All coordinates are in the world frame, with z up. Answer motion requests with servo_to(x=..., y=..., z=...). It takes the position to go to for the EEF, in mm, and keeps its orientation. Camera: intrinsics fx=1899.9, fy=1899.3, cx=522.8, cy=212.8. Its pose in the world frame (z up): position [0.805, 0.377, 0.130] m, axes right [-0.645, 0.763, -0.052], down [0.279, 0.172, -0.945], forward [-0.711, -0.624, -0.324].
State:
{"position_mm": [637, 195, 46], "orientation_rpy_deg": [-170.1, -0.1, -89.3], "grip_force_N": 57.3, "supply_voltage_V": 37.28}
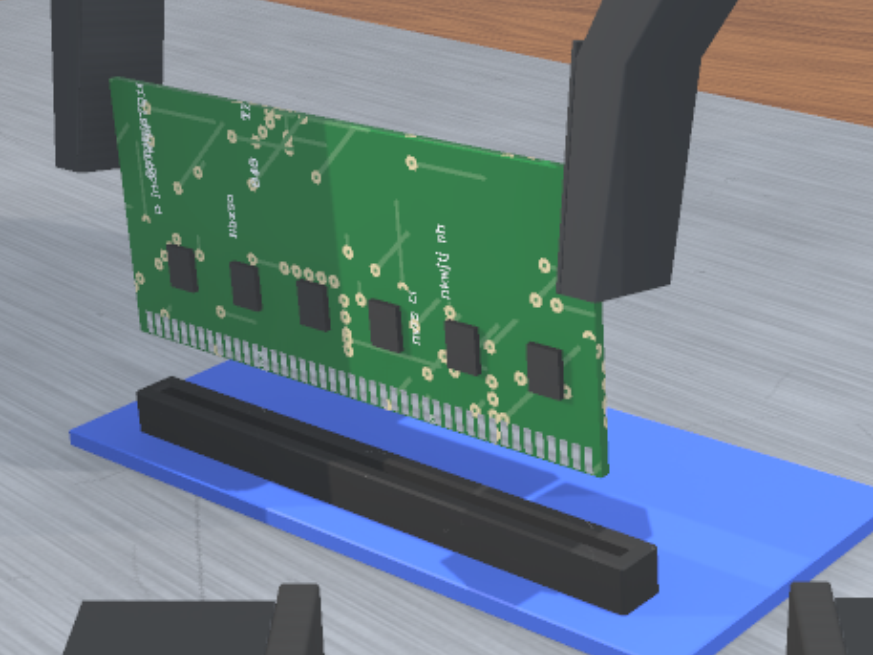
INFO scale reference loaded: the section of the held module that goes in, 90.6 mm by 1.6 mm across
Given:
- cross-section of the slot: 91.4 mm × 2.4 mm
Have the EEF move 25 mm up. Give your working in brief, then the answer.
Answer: Now at [637, 195, 46]
Move by [0, 0, 25]
x: 637 + 0 = 637
y: 195 + 0 = 195
z: 46 + 25 = 71
So: servo_to(x=637, y=195, z=71)
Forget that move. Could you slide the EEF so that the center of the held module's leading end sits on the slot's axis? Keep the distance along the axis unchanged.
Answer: servo_to(x=637, y=198, z=46)
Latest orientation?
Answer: [-170.1, -0.1, -89.3]
